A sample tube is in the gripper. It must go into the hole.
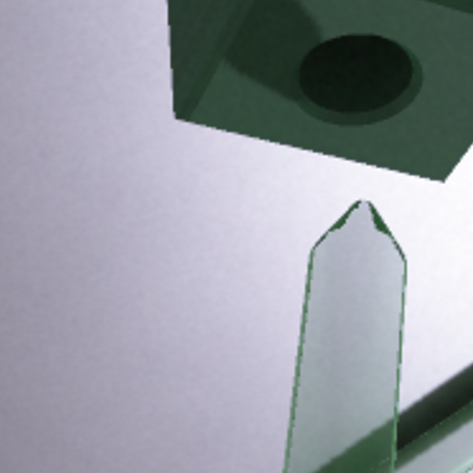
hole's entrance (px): (356, 81)
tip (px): (363, 209)
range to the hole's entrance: 16.1 cm
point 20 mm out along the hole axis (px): (379, 266)
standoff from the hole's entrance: 7 mm
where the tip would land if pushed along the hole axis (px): (355, 147)
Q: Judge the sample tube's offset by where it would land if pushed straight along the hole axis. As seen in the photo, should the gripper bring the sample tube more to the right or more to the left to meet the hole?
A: It should bring it more to the right.
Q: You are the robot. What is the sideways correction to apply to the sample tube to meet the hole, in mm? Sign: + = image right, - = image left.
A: +1 mm
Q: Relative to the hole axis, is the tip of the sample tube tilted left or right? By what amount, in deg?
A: right, 8°
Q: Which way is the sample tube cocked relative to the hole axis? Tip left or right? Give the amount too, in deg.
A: right, 8°
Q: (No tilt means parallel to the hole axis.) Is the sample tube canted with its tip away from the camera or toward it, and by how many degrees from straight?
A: Tip away from the camera, 14°
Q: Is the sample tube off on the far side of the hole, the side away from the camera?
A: Yes
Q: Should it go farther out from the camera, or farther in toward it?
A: Farther in toward the camera, 9 mm.
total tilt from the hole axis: 16°
